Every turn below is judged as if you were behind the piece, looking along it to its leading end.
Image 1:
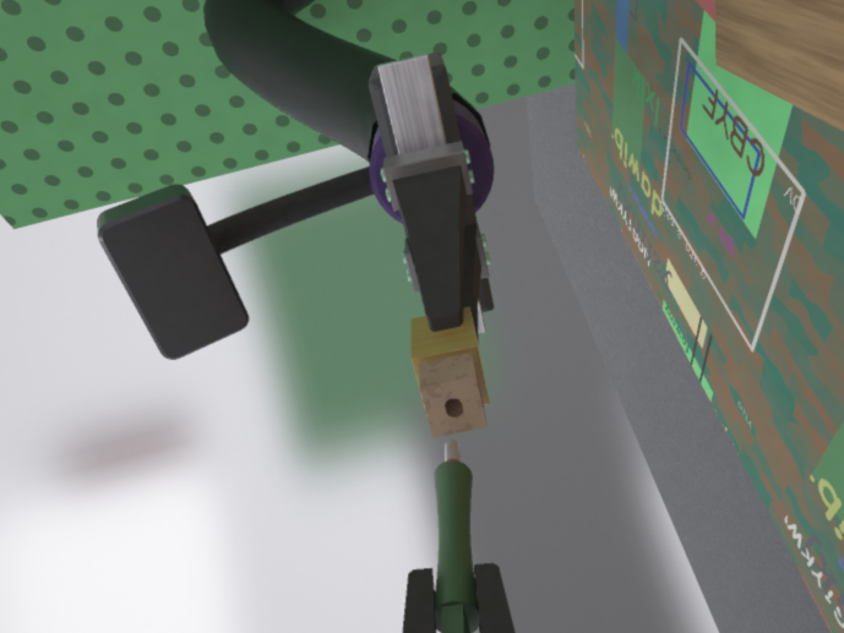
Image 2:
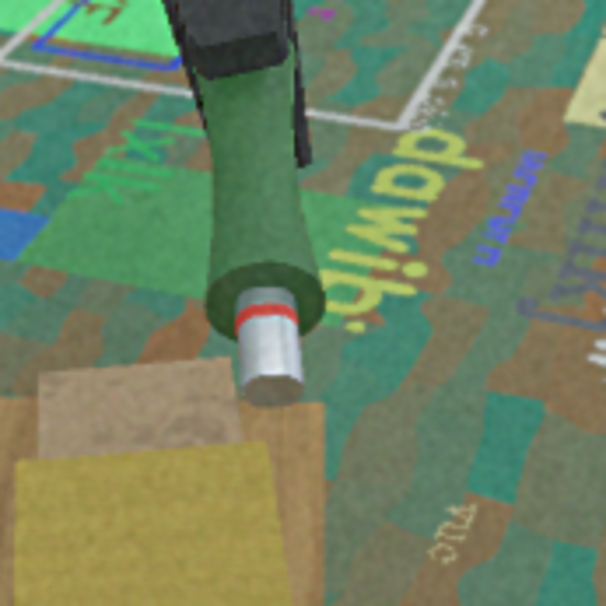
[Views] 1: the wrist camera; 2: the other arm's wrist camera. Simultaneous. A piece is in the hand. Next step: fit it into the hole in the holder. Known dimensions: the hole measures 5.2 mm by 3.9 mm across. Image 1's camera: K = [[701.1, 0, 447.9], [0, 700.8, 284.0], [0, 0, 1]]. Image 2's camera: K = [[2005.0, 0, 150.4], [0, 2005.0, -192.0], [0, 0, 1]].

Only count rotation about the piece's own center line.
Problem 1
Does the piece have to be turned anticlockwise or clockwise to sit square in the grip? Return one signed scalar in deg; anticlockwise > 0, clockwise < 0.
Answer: -7.7
